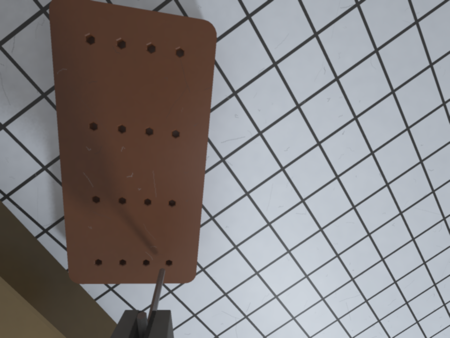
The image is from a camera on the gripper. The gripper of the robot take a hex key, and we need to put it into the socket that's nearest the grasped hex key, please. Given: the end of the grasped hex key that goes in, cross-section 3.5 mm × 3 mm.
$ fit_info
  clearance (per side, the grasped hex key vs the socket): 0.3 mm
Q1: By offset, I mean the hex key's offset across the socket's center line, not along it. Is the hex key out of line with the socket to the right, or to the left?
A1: left
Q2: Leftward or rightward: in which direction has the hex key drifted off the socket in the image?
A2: Leftward
